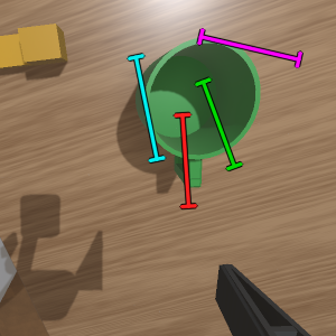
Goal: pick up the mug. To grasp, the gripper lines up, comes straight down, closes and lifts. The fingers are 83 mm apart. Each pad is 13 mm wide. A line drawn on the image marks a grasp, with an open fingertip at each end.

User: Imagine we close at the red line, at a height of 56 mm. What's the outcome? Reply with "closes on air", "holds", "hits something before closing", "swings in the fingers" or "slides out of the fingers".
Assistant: holds
